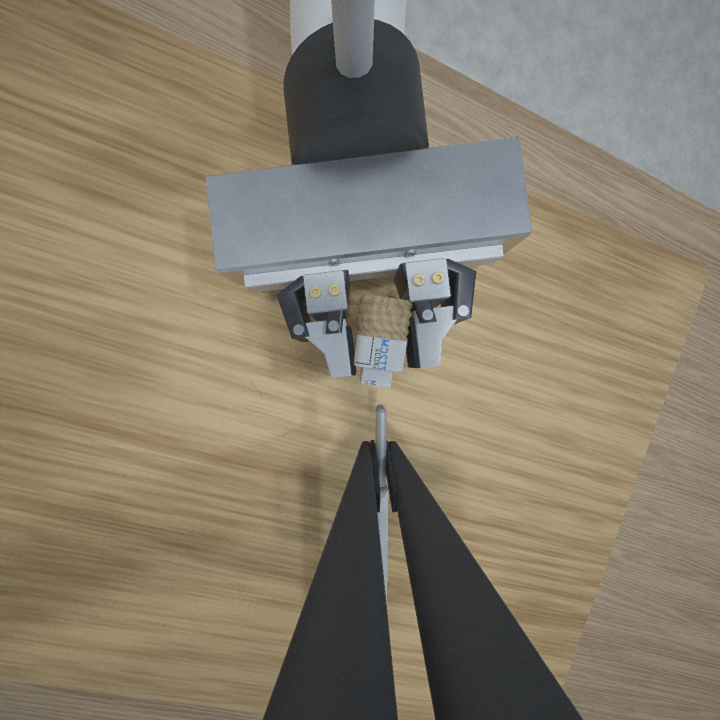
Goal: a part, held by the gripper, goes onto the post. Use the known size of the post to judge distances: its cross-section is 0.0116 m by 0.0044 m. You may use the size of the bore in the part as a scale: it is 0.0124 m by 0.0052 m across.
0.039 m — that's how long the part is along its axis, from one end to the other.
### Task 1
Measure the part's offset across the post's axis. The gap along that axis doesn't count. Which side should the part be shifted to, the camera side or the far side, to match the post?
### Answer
The camera side, 10.9 mm.

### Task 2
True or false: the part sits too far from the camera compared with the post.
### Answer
True

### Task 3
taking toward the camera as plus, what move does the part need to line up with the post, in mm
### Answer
+10.9 mm

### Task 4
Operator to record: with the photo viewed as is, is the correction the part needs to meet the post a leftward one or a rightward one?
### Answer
Rightward

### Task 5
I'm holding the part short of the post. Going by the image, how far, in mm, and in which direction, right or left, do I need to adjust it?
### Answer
3.2 mm, right

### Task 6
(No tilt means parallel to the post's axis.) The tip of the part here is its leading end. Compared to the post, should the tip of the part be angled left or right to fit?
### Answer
Right.

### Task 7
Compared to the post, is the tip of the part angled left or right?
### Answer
Left.

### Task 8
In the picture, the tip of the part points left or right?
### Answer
left
